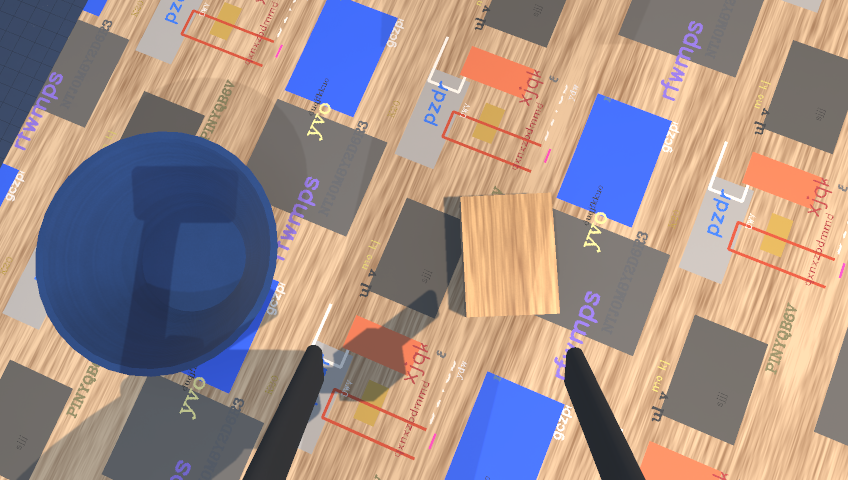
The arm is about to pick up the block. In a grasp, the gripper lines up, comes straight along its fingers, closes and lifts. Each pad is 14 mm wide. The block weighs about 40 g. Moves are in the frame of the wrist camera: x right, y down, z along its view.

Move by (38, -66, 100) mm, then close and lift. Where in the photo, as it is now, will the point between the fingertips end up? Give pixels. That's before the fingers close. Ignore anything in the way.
(513, 185)

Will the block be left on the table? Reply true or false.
true
